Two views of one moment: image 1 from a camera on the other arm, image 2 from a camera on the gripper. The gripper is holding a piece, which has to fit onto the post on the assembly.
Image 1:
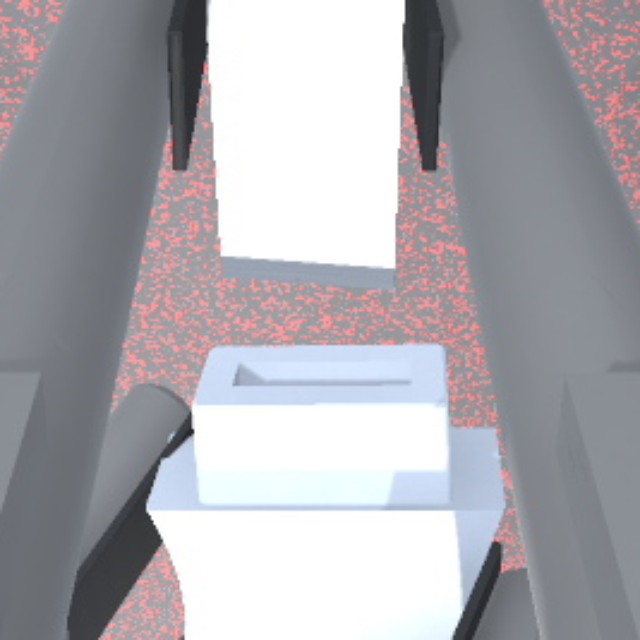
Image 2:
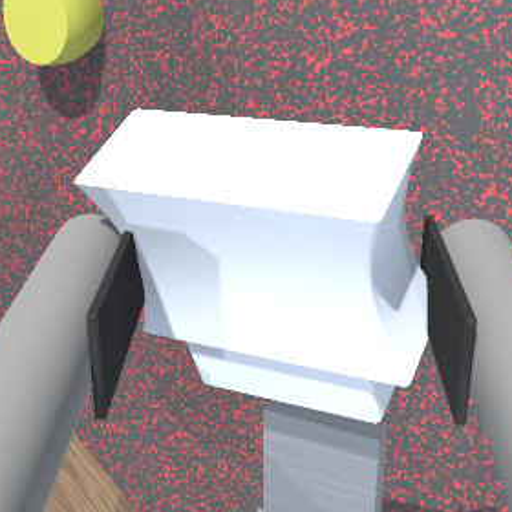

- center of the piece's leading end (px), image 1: (322, 373)
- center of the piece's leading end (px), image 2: (303, 368)
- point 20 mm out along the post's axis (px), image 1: (310, 404)
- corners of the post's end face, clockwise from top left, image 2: (274, 395), (387, 425), (379, 440), (263, 409)
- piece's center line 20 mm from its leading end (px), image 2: (270, 257)
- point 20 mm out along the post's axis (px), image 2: (330, 287)

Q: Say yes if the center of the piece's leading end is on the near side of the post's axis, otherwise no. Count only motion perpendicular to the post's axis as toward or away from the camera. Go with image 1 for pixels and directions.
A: yes
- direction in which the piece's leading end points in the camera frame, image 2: [0.21, 0.71, 0.67]
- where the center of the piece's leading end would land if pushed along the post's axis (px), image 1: (322, 303)

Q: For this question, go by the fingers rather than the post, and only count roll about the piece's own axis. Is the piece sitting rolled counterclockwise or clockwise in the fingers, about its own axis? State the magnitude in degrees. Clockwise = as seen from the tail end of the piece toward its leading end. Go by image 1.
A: clockwise, 23°

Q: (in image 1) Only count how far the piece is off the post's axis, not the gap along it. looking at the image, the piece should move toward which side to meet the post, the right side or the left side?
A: the left side

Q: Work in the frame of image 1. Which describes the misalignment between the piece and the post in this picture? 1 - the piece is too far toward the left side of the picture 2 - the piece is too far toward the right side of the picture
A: 2

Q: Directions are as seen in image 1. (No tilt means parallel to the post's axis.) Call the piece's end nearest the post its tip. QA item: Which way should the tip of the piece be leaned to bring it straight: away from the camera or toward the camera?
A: The tip should be leaned 21° toward the camera.

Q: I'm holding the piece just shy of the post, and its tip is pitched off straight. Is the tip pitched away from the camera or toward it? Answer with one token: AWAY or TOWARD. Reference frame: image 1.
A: AWAY

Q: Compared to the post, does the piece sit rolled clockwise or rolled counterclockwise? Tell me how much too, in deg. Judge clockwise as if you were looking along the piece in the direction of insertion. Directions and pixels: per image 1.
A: clockwise, 2°
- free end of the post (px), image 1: (309, 269)
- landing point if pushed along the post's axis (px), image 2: (302, 431)
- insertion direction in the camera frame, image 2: [-0.01, 0.90, 0.44]
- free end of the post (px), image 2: (324, 417)

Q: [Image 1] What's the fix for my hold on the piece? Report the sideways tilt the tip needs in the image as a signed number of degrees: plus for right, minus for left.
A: 3°

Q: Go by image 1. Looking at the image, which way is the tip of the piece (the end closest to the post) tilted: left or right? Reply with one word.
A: left
